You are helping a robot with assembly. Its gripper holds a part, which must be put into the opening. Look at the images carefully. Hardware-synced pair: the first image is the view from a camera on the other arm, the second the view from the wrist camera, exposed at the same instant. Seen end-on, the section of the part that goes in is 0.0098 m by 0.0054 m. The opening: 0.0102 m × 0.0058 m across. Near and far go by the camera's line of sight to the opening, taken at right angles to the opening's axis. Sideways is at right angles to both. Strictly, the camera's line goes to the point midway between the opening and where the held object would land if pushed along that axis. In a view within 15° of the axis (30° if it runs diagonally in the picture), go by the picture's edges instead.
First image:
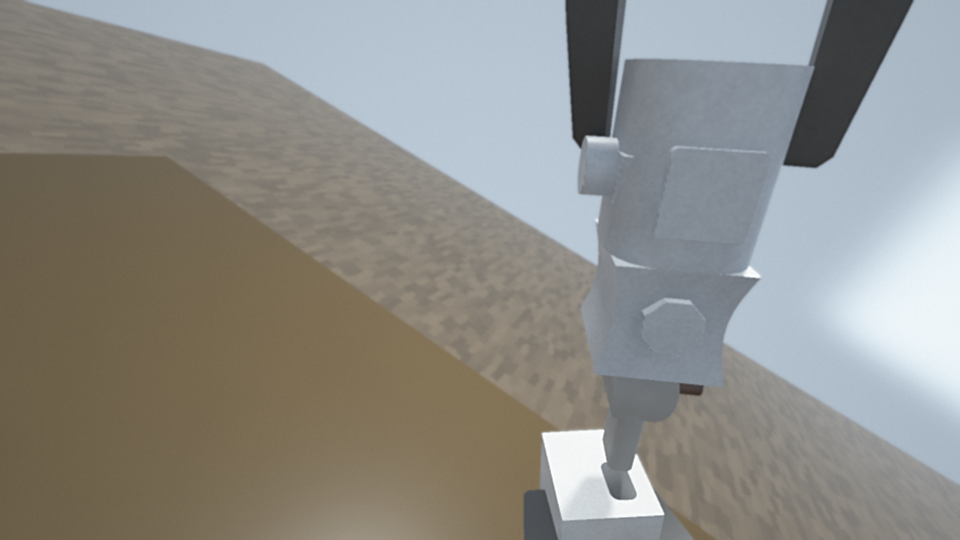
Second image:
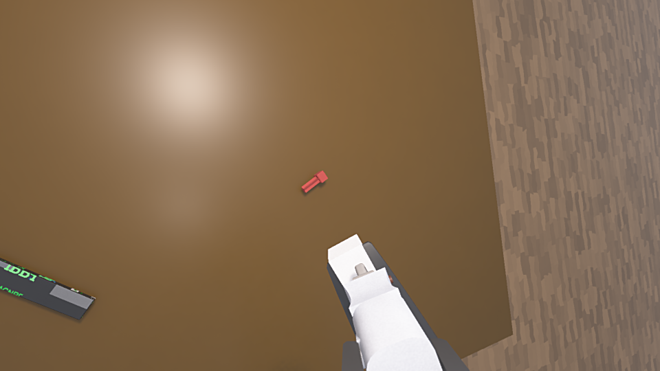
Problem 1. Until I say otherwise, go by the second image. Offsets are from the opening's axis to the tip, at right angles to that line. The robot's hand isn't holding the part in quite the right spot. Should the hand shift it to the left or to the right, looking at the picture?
It should shift it to the right.

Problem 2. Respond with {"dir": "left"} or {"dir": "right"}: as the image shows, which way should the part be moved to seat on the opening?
{"dir": "right"}

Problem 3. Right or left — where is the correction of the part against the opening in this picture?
Right

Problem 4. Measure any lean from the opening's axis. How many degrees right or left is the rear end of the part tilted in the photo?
4° right.

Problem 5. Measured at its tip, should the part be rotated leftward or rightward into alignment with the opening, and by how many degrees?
Rightward, 4°

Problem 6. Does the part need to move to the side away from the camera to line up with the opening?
Yes

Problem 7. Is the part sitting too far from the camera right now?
No

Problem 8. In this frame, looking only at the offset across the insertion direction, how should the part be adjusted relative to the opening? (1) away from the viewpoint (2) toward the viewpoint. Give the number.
1

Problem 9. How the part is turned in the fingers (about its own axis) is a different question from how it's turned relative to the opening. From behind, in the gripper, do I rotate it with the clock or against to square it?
with

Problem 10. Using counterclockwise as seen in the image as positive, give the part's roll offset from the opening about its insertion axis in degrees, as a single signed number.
-8
